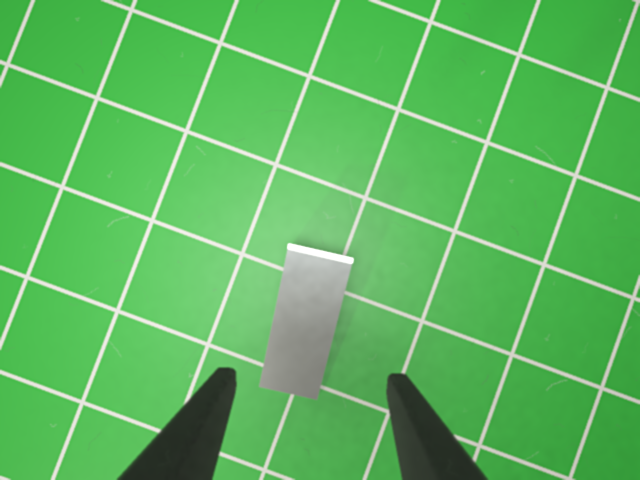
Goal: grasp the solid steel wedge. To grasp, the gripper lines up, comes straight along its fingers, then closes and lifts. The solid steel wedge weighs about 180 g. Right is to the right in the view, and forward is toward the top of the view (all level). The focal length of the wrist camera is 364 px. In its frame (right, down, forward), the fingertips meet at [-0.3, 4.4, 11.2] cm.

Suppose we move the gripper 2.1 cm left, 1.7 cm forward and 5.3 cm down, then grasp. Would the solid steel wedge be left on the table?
Yes.

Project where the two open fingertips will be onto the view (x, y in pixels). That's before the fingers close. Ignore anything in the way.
[216, 300] and [318, 303]

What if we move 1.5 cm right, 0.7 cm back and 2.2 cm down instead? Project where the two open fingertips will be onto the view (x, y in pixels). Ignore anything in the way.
[291, 377] and [417, 381]

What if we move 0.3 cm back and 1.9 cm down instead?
[248, 368] and [376, 372]

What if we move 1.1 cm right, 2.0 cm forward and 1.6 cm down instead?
[278, 304] and [409, 309]

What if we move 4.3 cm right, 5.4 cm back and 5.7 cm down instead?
[356, 452] and [455, 455]
